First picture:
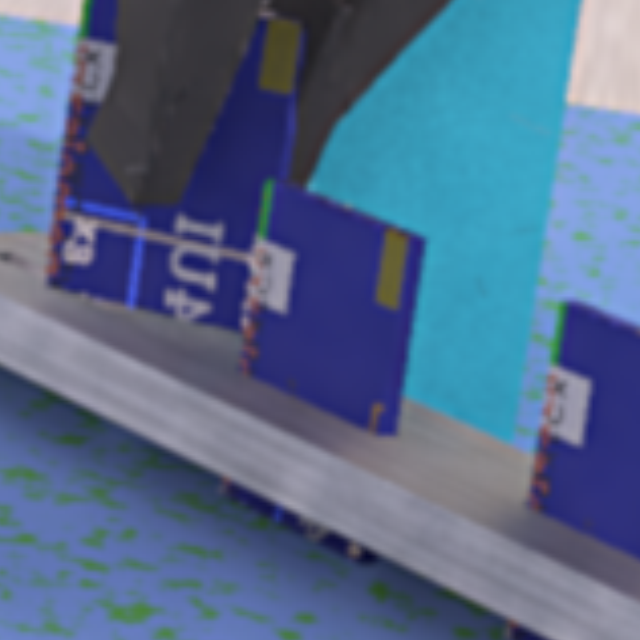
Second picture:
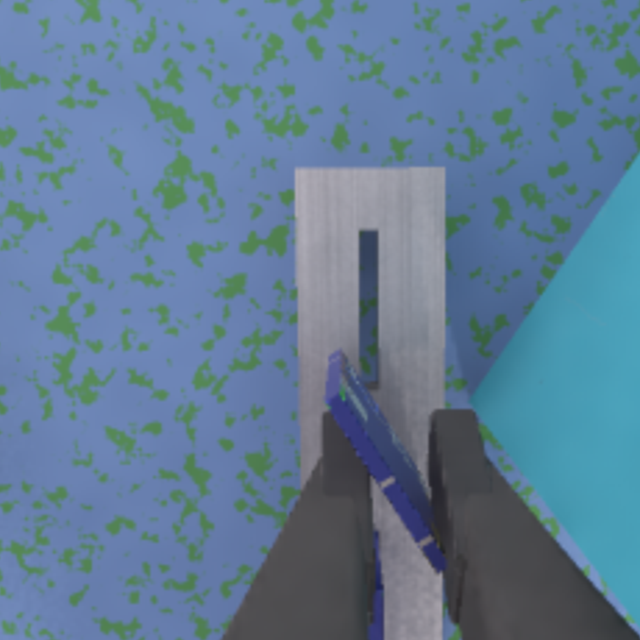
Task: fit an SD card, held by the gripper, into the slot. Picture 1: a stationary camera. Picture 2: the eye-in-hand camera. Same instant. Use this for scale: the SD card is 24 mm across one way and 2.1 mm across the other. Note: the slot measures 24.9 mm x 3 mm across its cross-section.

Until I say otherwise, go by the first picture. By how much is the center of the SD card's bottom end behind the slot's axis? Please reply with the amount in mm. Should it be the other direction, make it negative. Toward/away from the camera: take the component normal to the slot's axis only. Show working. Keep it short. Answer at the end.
Leading end at (152, 310), slot at (59, 280)
Gap along the axis ≈ 1.0 mm
Pushed straight in, it lands at (151, 320)
Its miss has a component of 25.9 px toward the viewer
Scale that way ≈ 1.98 px/mm
Offset = 25.9 / 1.98 = 13.1 mm
So: -13.1
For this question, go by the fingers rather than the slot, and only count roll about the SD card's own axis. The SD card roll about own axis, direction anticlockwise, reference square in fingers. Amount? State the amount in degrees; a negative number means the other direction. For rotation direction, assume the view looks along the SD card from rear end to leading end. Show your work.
Across its leading end, its midline runs from (46, 285) to (260, 336)
Square in the fingers, that would run from (90, 281) to (216, 340)
So it's rolled about 32° anticlockwise
So: 32
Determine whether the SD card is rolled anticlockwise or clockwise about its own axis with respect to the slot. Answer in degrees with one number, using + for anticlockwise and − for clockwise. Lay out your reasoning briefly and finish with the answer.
Across its leading end, its midline runs from (46, 285) to (260, 336)
Matched to the slot, that would run from (90, 281) to (216, 340)
So it's rolled about 32° anticlockwise
So: 32
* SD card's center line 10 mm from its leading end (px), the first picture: (166, 214)
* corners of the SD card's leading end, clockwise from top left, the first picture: (42, 286), (51, 283), (264, 335), (255, 337)
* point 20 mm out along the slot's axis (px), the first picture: (85, 92)
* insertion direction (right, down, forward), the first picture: [-0.10, 0.97, 0.20]
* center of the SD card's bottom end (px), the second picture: (376, 415)
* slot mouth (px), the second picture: (369, 310)
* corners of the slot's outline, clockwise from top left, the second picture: (358, 229), (378, 228), (379, 390), (359, 390)
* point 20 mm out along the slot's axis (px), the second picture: (374, 327)
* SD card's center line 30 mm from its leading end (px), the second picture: (388, 480)
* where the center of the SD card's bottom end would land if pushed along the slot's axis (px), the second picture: (376, 414)
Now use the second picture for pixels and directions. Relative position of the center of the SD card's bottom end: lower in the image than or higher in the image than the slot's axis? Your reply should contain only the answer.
lower
